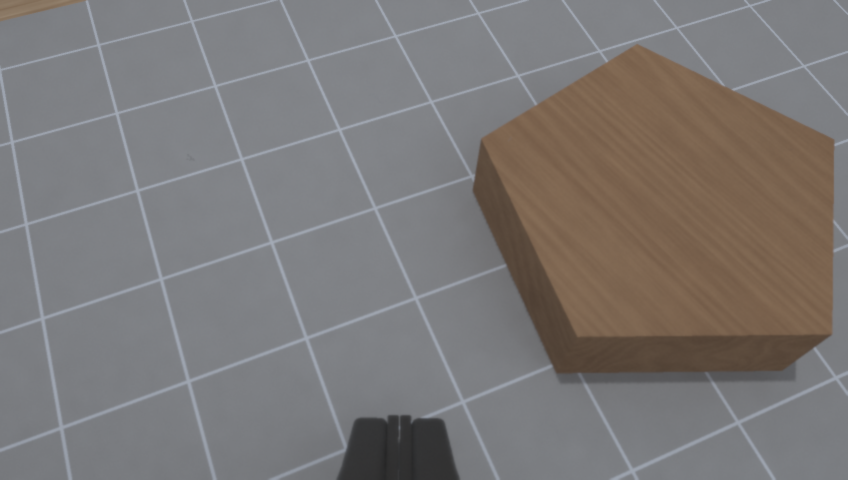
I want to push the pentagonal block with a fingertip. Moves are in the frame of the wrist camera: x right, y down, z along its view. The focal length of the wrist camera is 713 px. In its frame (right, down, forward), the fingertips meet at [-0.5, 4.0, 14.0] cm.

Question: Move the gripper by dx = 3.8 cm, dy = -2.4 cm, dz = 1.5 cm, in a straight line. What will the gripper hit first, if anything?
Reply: The pentagonal block
